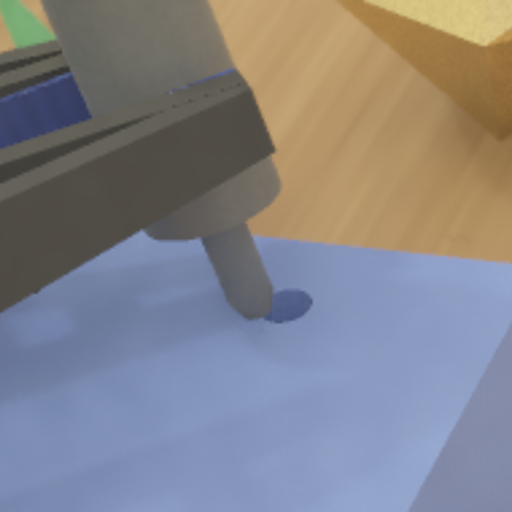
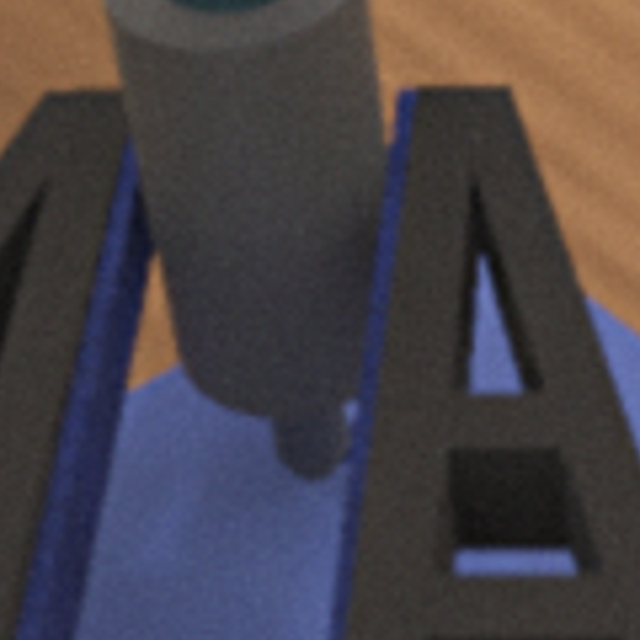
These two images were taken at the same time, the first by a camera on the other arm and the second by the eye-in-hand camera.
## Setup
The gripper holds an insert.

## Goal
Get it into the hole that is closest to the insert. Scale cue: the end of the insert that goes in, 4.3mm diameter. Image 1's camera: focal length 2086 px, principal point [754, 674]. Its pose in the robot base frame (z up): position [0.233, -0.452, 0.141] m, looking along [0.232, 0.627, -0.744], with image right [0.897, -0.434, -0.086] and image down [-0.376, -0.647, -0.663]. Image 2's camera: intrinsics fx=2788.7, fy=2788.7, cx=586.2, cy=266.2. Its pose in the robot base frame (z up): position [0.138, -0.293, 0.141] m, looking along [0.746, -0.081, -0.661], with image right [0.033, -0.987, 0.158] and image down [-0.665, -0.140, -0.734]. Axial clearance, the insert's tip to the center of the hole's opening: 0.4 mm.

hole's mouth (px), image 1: [285, 305]
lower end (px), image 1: [258, 312]
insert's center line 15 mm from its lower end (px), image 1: [194, 163]
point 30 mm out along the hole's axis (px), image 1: [192, 10]
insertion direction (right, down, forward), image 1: [0.09, 0.66, 0.74]
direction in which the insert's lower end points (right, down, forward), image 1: [0.22, 0.76, 0.62]
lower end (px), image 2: [315, 464]
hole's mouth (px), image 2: [317, 437]
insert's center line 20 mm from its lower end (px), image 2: [273, 212]
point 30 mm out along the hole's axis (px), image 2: [373, 28]
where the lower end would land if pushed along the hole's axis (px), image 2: [314, 469]
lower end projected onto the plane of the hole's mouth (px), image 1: [259, 316]
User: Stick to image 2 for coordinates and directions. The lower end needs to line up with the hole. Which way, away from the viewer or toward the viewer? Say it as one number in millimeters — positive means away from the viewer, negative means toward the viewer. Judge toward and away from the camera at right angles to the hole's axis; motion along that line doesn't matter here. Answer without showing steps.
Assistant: 2.6
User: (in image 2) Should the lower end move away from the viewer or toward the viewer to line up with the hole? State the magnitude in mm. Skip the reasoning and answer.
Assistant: 2.6 mm away
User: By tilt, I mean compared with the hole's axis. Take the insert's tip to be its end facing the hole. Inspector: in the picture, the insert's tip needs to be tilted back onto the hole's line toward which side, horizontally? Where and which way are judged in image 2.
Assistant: Left
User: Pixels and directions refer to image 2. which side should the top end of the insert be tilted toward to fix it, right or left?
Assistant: right
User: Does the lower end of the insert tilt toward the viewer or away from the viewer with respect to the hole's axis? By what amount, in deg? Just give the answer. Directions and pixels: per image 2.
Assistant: 3° away
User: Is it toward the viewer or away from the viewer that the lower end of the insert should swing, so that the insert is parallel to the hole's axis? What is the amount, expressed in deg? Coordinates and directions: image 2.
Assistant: 3° toward
